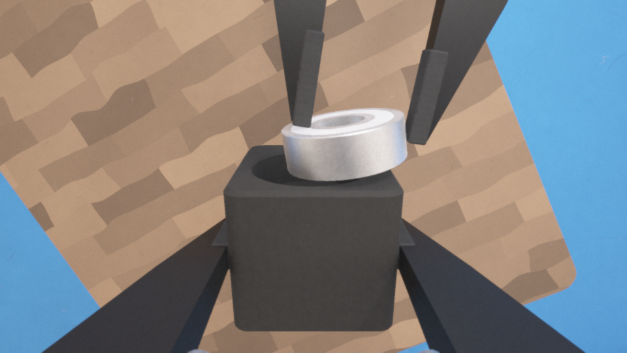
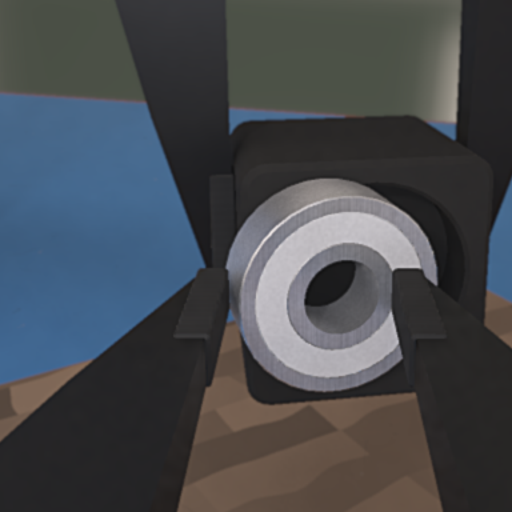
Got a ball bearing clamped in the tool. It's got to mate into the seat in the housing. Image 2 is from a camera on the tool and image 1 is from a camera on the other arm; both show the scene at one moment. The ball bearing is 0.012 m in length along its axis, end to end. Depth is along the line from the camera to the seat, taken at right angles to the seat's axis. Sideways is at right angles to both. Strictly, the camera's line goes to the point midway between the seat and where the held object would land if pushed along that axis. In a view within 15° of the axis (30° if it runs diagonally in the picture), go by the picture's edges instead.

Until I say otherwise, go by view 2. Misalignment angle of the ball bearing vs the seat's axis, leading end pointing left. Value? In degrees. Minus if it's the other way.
+8
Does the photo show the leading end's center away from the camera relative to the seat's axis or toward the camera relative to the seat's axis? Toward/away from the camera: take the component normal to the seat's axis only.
Toward
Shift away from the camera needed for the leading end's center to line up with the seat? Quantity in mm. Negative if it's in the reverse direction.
+7.8
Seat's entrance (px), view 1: (310, 165)
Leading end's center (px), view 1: (346, 159)
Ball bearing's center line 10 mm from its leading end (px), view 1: (342, 128)
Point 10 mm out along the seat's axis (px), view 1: (310, 135)
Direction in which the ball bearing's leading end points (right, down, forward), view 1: [0.15, 0.93, 0.32]
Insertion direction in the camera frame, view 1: [0.00, 0.95, 0.33]
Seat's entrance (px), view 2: (374, 278)
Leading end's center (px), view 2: (321, 272)
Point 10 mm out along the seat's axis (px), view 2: (386, 298)
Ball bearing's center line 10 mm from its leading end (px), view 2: (338, 292)
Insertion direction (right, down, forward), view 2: [-0.15, -0.27, 0.95]
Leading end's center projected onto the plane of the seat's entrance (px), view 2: (318, 266)
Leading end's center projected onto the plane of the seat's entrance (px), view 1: (346, 168)
